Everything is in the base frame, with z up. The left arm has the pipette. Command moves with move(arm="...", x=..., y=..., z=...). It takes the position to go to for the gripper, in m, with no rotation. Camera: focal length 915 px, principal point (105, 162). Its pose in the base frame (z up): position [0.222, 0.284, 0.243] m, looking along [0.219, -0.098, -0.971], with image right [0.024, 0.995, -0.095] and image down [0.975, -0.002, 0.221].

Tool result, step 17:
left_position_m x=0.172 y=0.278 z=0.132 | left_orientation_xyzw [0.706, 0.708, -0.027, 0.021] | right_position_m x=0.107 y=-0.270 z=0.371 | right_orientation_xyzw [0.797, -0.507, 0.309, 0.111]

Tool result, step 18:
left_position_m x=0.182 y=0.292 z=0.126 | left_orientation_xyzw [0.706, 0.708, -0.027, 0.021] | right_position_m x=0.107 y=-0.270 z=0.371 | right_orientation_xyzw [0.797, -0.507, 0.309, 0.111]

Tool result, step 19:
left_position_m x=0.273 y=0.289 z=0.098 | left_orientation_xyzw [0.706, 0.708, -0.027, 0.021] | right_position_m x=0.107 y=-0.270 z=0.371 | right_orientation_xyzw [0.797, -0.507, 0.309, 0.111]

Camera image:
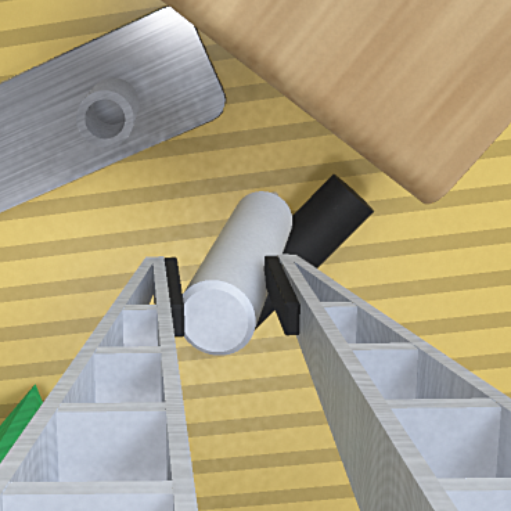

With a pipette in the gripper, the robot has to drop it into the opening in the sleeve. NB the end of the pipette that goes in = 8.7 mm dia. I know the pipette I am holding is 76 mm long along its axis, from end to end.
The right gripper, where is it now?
x=0.107 y=-0.270 z=0.371
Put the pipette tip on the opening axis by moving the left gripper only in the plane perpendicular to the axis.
move(arm="left", x=0.257, y=0.250, z=0.098)
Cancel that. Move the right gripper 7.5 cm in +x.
move(arm="right", x=0.182, y=-0.270, z=0.371)
